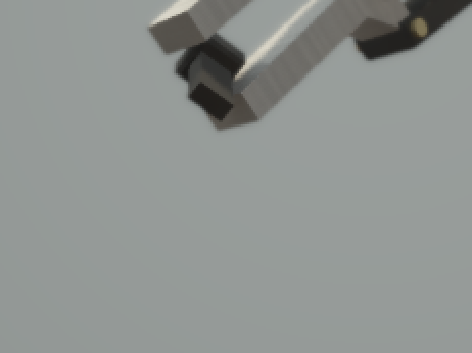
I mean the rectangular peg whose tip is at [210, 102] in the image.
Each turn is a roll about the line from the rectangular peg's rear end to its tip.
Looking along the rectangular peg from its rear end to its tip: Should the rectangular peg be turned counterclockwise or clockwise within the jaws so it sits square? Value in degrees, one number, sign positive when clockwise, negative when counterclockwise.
-20
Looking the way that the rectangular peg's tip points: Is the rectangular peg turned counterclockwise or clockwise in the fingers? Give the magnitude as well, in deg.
20 degrees clockwise
